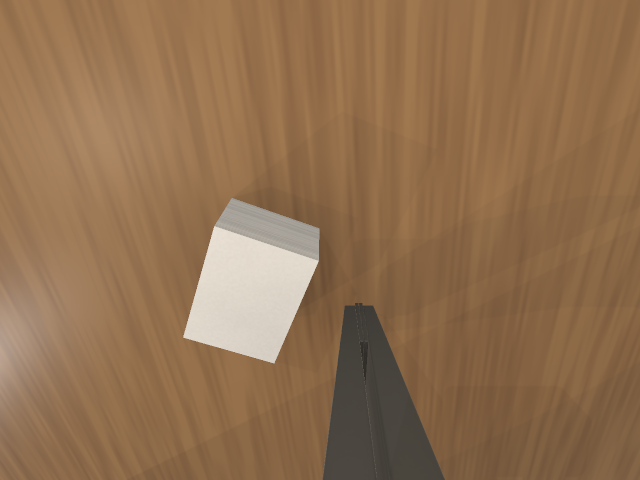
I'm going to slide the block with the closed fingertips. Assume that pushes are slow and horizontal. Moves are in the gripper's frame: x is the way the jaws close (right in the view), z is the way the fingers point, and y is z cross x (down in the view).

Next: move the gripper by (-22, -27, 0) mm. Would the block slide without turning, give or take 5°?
No.

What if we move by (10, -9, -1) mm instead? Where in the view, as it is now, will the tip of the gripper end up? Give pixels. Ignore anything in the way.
(393, 303)
